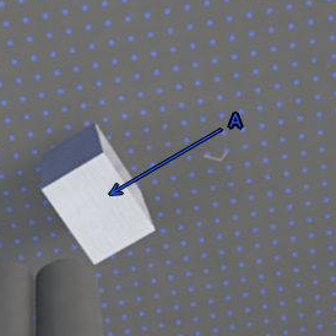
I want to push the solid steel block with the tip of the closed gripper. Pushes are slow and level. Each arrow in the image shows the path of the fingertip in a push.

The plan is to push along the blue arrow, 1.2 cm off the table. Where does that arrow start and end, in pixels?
From (220, 129) to (110, 193)

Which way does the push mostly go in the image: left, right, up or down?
left

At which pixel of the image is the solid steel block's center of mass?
(94, 190)

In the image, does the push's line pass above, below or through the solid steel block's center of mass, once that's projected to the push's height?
Below it

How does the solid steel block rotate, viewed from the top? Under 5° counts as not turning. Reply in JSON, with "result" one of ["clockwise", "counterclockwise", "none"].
{"result": "clockwise"}
